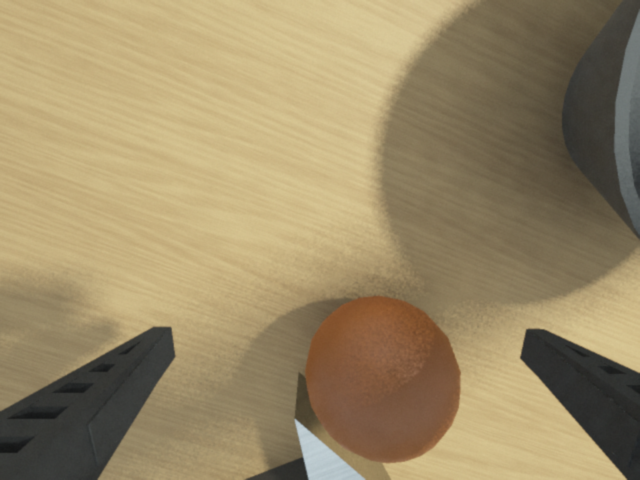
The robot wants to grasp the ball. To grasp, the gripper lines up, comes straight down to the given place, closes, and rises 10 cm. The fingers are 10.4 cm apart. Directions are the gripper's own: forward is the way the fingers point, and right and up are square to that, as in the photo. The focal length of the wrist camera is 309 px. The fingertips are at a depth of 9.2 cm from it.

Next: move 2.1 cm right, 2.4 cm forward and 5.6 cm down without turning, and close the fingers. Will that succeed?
No.

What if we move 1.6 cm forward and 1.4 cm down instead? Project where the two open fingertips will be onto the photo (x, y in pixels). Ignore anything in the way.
[198, 348] and [486, 349]

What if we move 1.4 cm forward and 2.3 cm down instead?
[199, 374] and [485, 376]
